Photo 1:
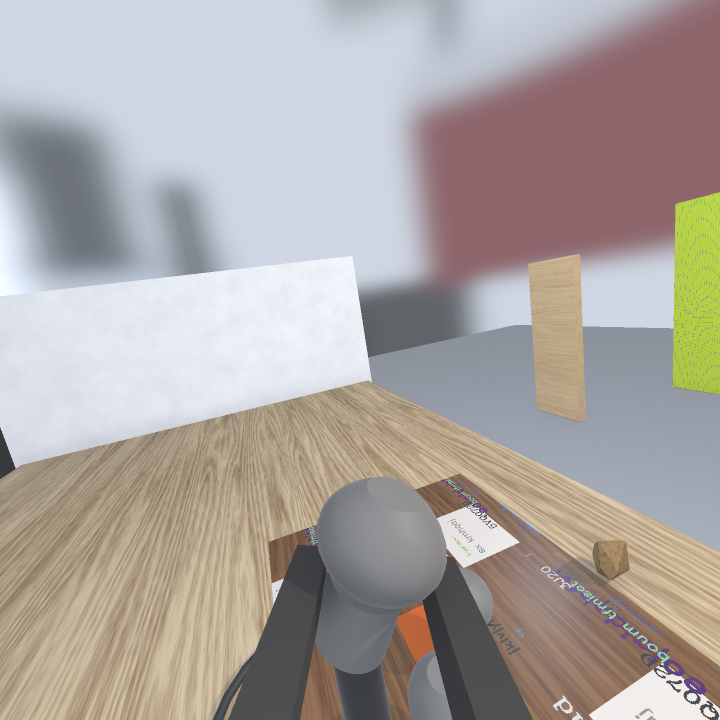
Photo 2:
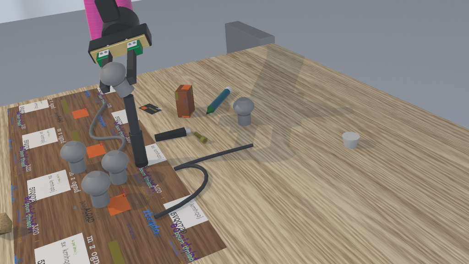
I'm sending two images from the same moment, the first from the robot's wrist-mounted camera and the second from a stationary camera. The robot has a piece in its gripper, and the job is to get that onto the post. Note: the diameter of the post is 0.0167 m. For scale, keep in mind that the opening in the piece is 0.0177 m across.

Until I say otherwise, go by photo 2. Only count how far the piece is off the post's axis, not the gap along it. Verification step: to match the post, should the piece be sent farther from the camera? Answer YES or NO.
NO

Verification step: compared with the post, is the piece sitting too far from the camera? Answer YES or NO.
YES

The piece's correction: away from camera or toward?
Toward the camera.

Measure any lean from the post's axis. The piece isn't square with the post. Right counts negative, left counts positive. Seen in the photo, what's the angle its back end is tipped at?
25°

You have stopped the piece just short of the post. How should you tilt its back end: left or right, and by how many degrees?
Right, 25°
